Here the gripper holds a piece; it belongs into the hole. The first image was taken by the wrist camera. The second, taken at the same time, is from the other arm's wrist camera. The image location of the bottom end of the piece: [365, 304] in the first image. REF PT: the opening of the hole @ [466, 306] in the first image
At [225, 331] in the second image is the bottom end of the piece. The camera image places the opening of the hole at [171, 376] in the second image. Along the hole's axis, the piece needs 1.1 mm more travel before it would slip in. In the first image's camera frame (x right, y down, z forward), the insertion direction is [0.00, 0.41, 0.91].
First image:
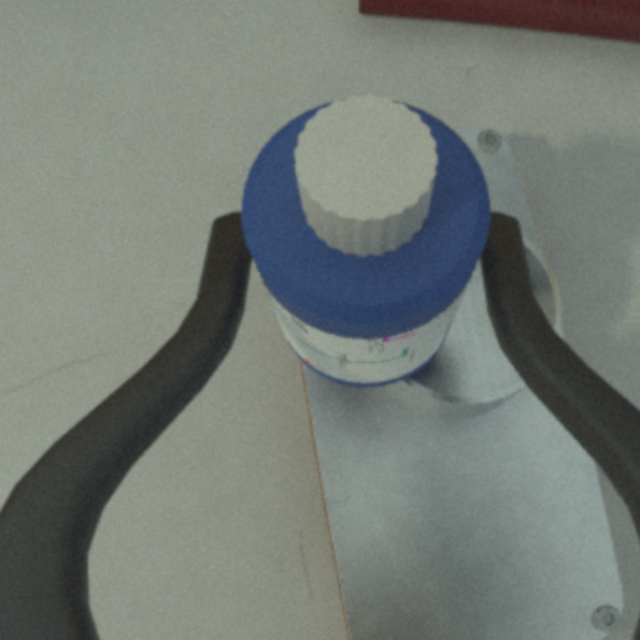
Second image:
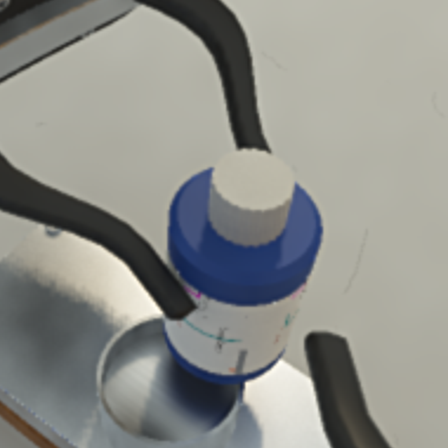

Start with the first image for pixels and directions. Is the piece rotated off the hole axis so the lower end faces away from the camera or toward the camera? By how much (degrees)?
0°

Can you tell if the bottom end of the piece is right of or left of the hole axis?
left

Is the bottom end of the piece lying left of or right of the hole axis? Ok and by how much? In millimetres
left, 20 mm

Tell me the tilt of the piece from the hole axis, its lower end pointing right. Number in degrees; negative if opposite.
0
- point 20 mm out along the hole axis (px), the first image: [480, 274]
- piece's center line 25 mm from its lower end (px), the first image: [365, 262]
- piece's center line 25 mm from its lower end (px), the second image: [235, 281]
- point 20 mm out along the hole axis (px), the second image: [174, 340]
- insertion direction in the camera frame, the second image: [0.02, 0.50, 0.87]
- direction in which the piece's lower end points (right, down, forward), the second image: [0.02, 0.50, 0.87]
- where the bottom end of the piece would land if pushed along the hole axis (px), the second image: [225, 333]
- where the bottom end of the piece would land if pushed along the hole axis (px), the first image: [365, 306]

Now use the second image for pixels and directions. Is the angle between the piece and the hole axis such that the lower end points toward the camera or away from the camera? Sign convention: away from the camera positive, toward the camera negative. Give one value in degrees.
0
